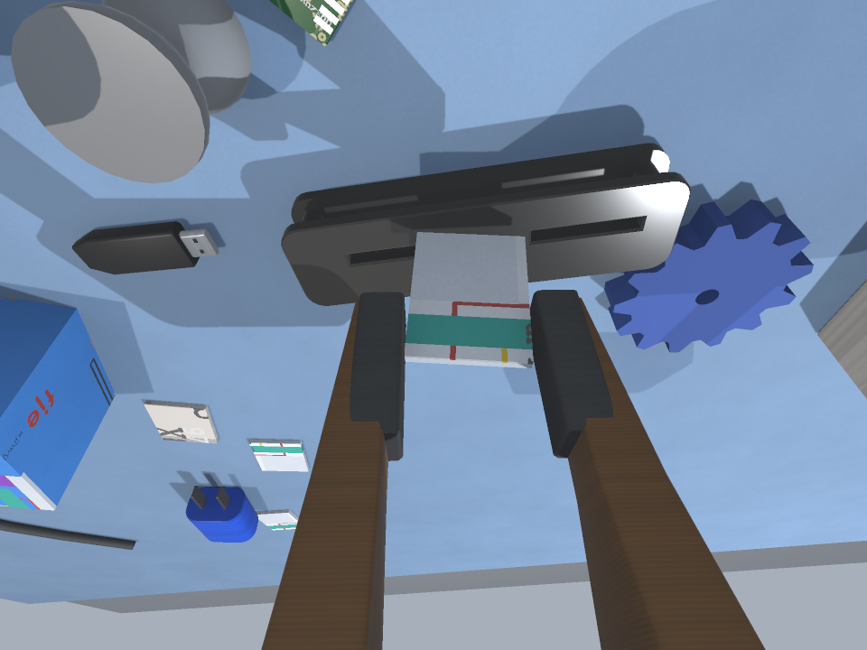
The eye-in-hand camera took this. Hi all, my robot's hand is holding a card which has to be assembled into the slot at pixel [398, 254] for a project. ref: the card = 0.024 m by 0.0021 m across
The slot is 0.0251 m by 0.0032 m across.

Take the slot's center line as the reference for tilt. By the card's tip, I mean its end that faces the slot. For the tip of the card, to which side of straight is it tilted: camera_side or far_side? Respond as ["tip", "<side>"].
["tip", "camera_side"]

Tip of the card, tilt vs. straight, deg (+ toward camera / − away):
9°

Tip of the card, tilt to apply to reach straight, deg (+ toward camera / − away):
-9°

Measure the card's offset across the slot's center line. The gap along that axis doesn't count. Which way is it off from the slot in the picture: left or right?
Right

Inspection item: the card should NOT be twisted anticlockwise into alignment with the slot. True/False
False

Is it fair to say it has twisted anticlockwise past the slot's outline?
No

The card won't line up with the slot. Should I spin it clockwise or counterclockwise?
Spin it 8° counterclockwise.

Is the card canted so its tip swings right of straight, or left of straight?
Right

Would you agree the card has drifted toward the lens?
Yes

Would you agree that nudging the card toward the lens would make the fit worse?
Yes

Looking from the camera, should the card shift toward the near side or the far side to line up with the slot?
Far side
